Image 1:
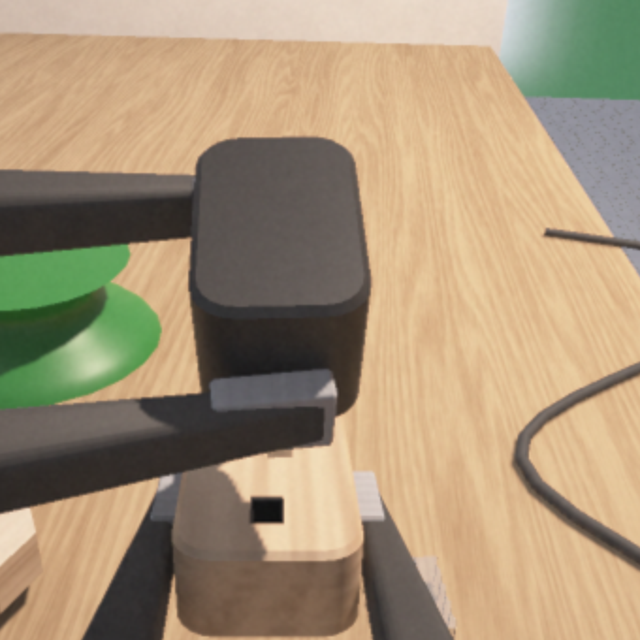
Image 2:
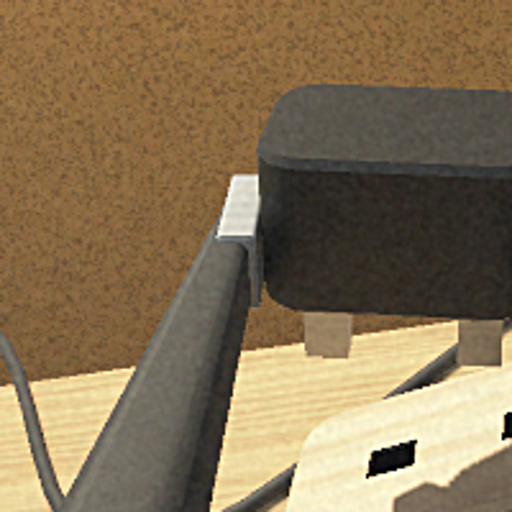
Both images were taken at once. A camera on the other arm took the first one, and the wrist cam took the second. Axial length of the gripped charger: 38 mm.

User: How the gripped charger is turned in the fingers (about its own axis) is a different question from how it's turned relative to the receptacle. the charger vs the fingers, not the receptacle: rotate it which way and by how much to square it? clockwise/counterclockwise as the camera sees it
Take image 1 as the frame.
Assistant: counterclockwise, 5°
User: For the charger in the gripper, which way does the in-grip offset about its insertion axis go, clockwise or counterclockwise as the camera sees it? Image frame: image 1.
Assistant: clockwise
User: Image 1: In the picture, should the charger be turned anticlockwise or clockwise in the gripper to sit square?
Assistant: anticlockwise
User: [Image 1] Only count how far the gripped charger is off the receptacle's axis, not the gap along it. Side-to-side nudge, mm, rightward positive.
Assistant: -2 mm
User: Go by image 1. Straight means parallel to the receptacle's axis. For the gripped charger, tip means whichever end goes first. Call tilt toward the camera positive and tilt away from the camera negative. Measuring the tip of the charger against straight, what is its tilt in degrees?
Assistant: -25°
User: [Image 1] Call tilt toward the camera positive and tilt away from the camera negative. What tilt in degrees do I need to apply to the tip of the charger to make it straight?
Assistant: +25°
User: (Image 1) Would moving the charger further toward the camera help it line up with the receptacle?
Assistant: Yes
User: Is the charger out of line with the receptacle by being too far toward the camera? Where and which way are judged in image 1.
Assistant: No
